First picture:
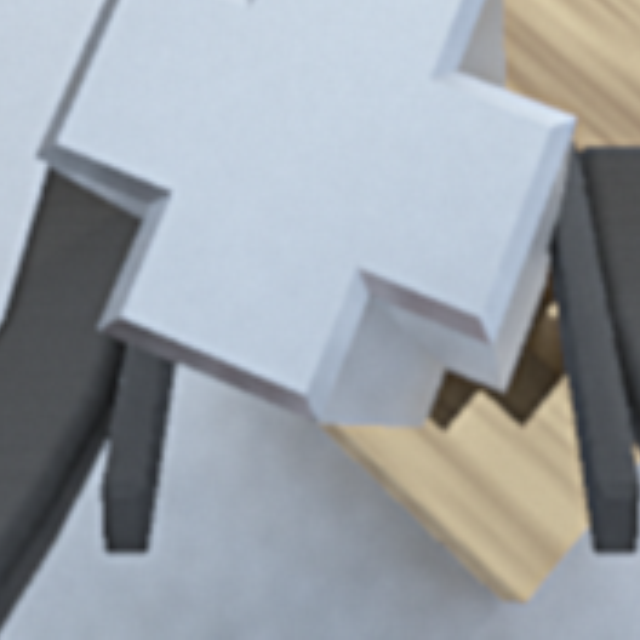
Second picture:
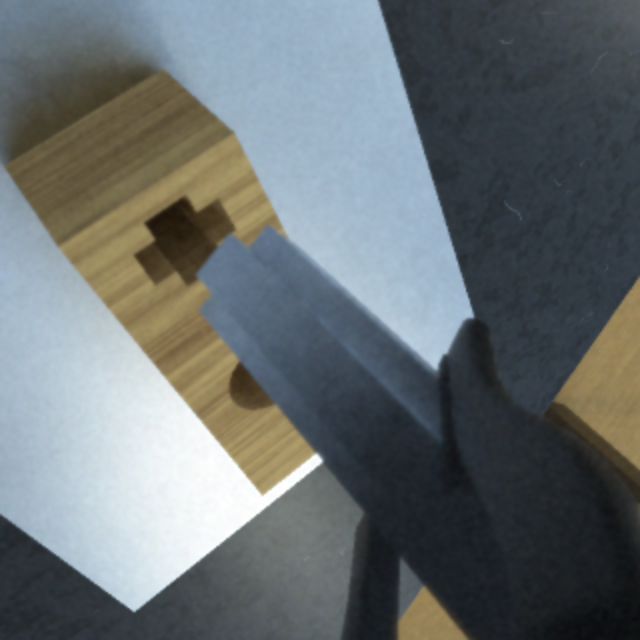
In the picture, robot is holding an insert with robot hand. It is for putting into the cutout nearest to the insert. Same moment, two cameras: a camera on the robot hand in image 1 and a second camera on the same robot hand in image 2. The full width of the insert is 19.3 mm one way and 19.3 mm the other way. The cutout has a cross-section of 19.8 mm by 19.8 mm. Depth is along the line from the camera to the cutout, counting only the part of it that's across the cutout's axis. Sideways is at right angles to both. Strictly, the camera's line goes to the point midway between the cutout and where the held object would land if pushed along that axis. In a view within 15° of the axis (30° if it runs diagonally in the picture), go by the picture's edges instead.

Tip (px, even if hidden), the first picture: (414, 291)
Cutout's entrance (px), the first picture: (475, 314)
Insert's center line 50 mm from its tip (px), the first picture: (375, 236)
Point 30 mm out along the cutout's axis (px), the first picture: (493, 265)
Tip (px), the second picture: (248, 276)
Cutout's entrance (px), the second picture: (186, 242)
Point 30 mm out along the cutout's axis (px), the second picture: (258, 324)
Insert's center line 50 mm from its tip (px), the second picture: (403, 437)
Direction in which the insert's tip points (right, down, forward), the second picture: [-0.57, -0.44, 0.69]
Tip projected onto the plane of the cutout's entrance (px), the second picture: (192, 214)
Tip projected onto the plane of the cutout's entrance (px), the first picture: (409, 327)

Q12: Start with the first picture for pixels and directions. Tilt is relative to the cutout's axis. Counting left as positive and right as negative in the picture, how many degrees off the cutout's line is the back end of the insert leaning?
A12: 4°

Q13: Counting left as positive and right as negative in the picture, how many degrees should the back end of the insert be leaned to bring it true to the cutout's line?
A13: -4°

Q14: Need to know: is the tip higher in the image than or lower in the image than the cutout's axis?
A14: Lower

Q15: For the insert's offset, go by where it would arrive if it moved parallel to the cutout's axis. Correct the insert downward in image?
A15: No

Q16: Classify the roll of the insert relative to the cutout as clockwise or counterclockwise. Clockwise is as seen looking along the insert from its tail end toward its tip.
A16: Counterclockwise

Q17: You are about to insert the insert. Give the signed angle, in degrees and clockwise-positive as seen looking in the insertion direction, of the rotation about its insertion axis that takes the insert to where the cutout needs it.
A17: +20°

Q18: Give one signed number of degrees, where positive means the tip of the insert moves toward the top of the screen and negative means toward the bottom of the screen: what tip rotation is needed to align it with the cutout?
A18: -4

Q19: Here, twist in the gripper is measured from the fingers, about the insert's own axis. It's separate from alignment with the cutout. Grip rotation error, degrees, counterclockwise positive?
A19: -22°

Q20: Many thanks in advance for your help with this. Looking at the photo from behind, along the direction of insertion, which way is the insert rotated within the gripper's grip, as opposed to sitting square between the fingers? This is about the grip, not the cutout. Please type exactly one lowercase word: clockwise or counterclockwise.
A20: clockwise

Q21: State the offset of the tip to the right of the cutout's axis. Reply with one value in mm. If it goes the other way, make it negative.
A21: -6

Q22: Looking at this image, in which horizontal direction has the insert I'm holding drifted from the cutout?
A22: To the left.
